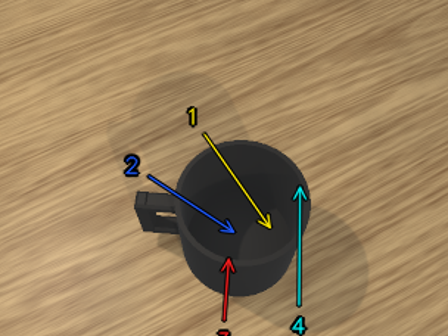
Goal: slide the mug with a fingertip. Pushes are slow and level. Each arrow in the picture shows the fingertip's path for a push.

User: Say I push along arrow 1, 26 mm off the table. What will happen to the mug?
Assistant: It slides, and turns clockwise by about 45° (seen from above).

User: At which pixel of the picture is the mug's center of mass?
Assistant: (231, 224)

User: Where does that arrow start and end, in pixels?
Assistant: From (204, 134) to (269, 227)
